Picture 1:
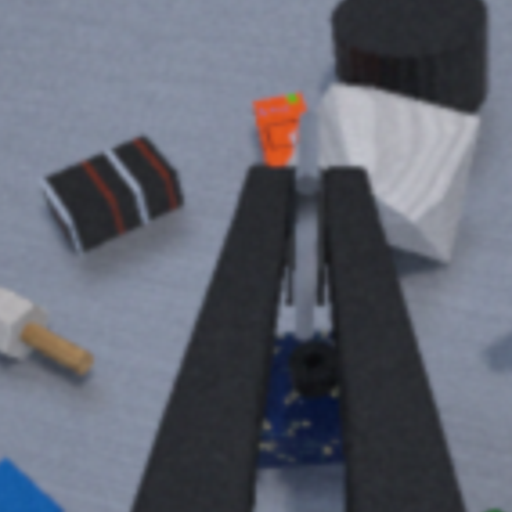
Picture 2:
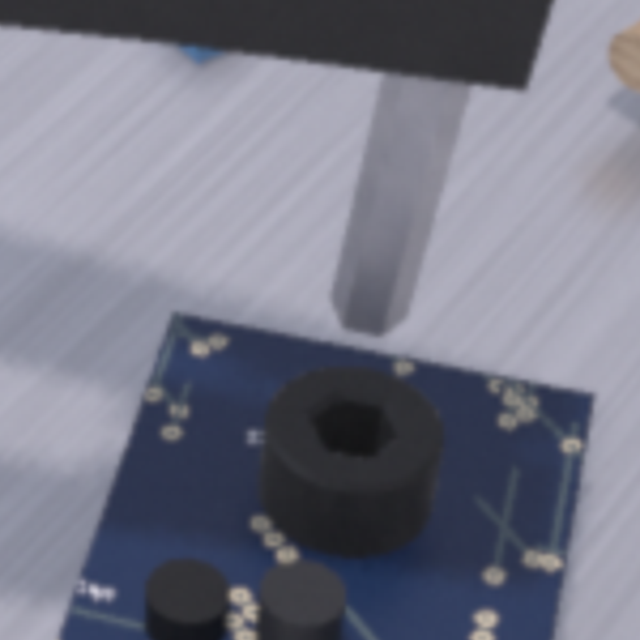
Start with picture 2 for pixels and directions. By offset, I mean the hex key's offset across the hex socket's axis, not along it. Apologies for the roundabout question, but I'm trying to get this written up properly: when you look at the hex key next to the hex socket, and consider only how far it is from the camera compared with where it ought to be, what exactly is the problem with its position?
It's too far from the camera
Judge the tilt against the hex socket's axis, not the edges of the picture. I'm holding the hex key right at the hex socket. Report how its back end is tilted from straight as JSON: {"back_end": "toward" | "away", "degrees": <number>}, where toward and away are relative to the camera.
{"back_end": "toward", "degrees": 7.2}
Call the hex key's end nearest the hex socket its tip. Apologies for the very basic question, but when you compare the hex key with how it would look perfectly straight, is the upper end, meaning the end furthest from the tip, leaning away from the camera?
No
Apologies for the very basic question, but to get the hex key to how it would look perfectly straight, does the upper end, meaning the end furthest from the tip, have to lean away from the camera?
Yes
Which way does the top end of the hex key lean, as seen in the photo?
Right
